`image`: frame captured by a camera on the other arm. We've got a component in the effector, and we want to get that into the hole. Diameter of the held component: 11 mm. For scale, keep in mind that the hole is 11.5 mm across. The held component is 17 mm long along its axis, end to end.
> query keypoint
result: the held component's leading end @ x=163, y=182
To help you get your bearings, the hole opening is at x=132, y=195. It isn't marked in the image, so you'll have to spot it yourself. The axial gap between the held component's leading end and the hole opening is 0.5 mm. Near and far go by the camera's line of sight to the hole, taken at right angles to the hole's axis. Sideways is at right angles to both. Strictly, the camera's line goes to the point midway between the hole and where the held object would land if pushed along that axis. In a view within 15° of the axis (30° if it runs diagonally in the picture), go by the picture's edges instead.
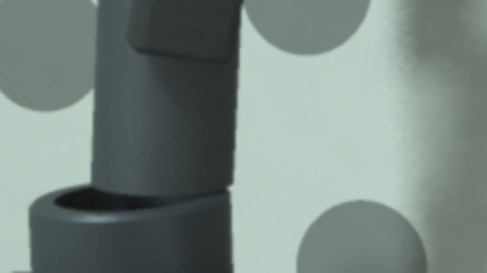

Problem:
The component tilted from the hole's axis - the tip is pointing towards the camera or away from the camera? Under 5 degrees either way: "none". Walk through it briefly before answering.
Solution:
Tip at x=163, y=182
10 mm back along its center line: x=168, y=66
If it were straight, that would be at x=159, y=66
The difference has a component of 0.1 px away from the camera
At about 1.55 px/mm, that's 0.1 / 1.55 = 0.1 mm
Its rear end leans asin(0.1 / 10) = 1° that way, so its tip points towards the camera
So: none

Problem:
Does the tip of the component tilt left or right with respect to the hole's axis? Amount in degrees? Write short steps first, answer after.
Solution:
Tip at x=163, y=182
10 mm back along its center line: x=168, y=66
If it were straight, that would be at x=159, y=66
The difference has a component of 9.1 px right
At about 13.15 px/mm, that's 9.1 / 13.15 = 0.7 mm
Its rear end leans asin(0.7 / 10) = 4° that way, so its tip points left
So: Left, 4 degrees

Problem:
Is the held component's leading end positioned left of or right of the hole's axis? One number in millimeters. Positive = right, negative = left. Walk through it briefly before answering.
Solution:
Tip at x=163, y=182, hole at x=132, y=195
Gap along the axis ≈ 0.5 mm
Pushed straight in, it lands at x=163, y=188
Its miss has a component of 31.6 px right
Scale that way ≈ 13.26 px/mm
Offset = 31.6 / 13.26 = 2.4 mm
So: 2.4

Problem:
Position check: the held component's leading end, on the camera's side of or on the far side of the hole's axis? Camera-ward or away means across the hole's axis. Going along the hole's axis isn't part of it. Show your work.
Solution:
Tip at x=163, y=182, hole at x=132, y=195
Gap along the axis ≈ 0.5 mm
Pushed straight in, it lands at x=163, y=188
Its miss has a component of 4.5 px away from the camera
Scale that way ≈ 2.49 px/mm
Offset = 4.5 / 2.49 = 1.8 mm
So: Far side

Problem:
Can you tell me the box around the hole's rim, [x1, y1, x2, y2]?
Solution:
[54, 180, 208, 211]

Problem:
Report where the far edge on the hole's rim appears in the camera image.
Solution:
x=132, y=181

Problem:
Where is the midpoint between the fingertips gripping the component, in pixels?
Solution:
x=162, y=42

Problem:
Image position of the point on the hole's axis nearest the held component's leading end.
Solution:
x=132, y=189

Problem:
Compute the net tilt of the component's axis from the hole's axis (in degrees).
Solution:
4 degrees
